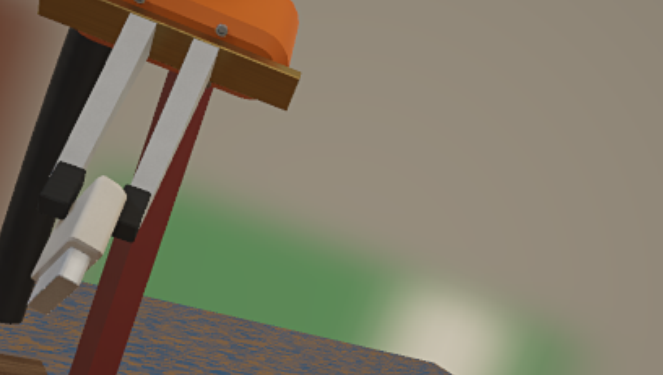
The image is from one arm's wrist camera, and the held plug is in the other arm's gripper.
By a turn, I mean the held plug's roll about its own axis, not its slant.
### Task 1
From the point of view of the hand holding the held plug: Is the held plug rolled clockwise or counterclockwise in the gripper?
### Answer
Counterclockwise
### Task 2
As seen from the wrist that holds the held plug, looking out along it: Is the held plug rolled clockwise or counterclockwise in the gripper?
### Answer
Counterclockwise
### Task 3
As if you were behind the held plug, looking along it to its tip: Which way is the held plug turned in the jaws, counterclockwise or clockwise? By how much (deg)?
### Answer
Counterclockwise, 21 degrees
